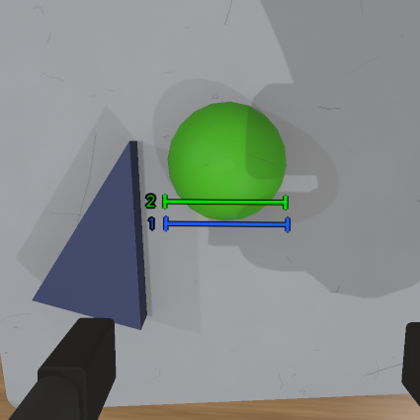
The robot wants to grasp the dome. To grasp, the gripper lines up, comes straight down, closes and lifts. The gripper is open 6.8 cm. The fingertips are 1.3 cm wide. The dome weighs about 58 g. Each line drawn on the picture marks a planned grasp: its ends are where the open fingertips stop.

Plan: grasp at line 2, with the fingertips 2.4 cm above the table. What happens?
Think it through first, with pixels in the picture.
Open fingertips: (164, 201) and (285, 202)
Way in: clear.
The fingers overlap it by 0.9 cm from their tips.
They meet a corner or a slope.
That's too steep for friction to hold.
Answer: It slips out of the fingers as they lift.
